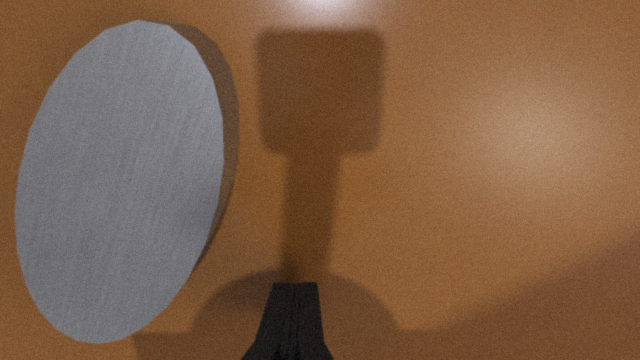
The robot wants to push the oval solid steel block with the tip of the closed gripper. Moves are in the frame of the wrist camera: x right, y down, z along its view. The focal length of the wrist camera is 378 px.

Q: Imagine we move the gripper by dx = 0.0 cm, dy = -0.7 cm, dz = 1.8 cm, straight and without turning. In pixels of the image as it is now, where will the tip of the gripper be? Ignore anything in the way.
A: (299, 274)

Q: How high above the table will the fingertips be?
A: -1.0 cm

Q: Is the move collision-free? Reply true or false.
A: false
